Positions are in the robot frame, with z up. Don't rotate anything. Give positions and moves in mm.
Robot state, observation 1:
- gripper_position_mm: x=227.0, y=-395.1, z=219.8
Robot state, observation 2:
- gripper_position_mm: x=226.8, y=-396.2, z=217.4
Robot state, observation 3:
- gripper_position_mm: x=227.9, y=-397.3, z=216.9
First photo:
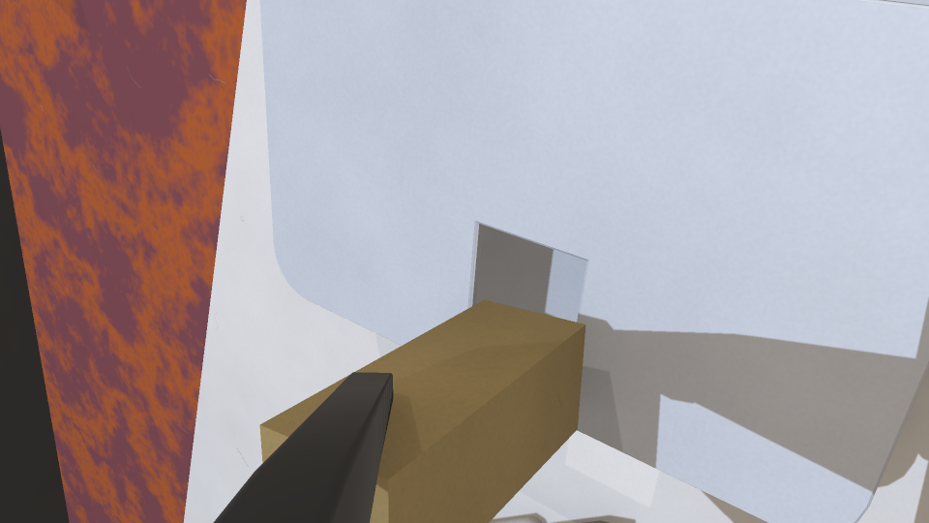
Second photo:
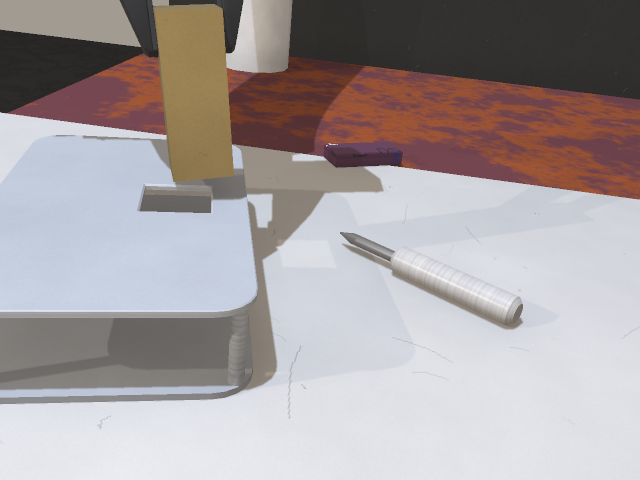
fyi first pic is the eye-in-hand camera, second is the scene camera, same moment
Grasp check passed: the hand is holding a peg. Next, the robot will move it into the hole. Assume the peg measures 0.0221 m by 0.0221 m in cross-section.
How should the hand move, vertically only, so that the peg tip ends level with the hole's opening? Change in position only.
x=0.0, y=0.0, z=-8.4
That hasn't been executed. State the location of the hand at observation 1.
x=227.0, y=-395.1, z=219.8
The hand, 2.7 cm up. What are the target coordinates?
x=227.9, y=-397.3, z=243.9
